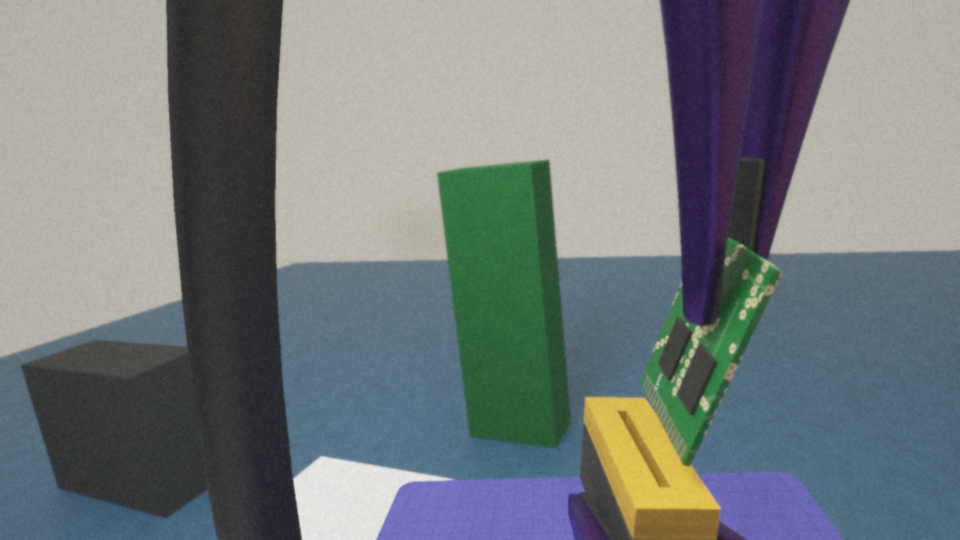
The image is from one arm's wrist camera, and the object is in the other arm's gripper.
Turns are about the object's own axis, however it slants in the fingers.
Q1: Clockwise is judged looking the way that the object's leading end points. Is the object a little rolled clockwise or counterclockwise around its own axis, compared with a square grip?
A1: clockwise
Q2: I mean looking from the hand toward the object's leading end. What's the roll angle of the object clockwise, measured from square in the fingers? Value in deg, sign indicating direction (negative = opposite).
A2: 30
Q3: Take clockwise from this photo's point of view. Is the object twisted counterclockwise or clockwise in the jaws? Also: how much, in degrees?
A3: clockwise, 30°
